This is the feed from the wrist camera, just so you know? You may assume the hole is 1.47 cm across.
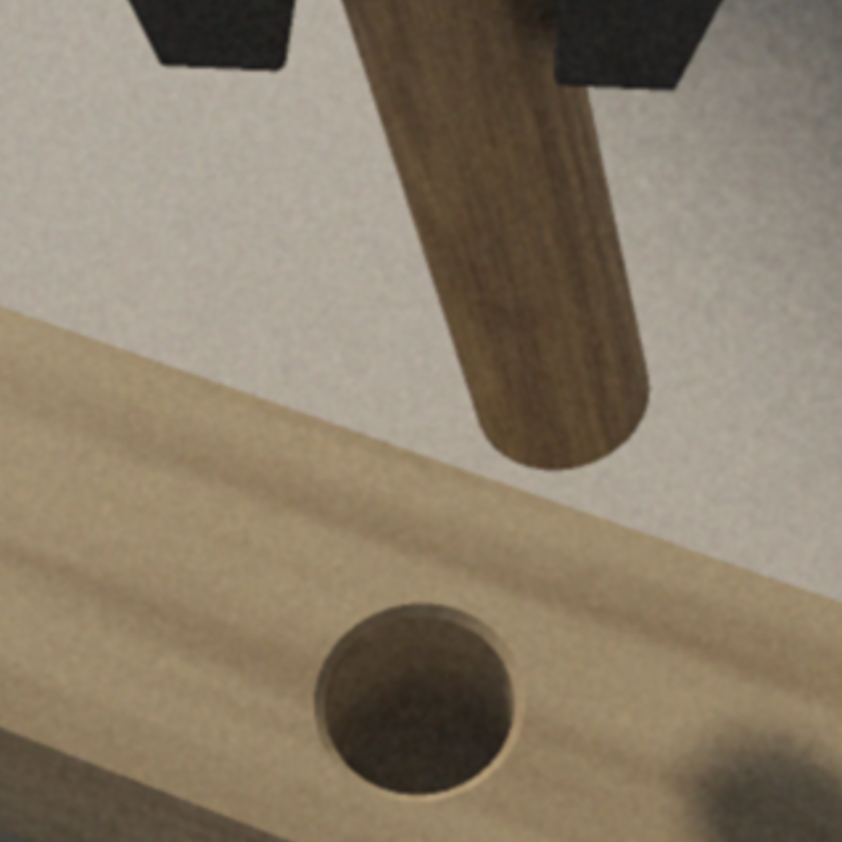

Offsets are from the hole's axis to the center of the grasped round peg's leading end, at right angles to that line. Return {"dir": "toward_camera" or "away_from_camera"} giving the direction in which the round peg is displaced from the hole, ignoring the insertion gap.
{"dir": "away_from_camera"}

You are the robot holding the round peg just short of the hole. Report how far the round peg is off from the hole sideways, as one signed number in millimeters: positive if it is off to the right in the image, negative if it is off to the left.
+9.3 mm

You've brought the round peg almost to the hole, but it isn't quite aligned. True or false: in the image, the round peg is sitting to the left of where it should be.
False

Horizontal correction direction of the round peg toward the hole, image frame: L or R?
L

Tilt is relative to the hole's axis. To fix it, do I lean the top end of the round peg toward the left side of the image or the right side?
Right side

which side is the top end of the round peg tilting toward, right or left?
left
